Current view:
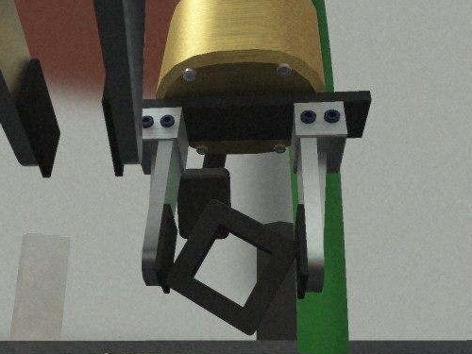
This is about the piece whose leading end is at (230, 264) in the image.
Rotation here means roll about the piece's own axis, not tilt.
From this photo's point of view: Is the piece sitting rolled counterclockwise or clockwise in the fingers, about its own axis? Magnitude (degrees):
28° clockwise

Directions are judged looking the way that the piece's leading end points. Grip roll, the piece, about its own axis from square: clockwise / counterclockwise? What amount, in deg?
28° counterclockwise

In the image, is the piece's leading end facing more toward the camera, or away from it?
Toward

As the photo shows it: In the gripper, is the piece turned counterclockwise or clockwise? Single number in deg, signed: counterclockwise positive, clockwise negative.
-28
